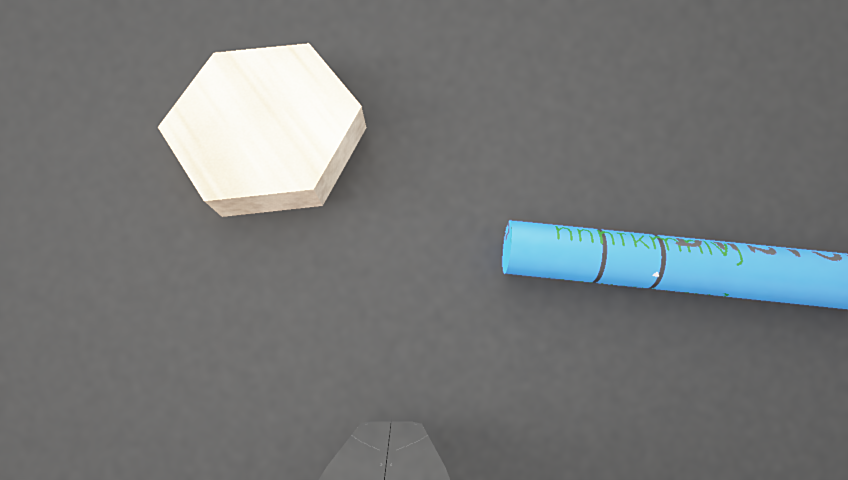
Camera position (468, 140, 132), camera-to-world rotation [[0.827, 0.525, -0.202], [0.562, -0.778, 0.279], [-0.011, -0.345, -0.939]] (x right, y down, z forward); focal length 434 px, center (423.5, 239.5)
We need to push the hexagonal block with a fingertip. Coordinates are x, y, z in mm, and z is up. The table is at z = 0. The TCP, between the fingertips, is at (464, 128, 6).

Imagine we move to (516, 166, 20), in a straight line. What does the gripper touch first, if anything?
Nothing

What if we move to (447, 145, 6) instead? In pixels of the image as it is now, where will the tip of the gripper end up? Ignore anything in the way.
(377, 337)
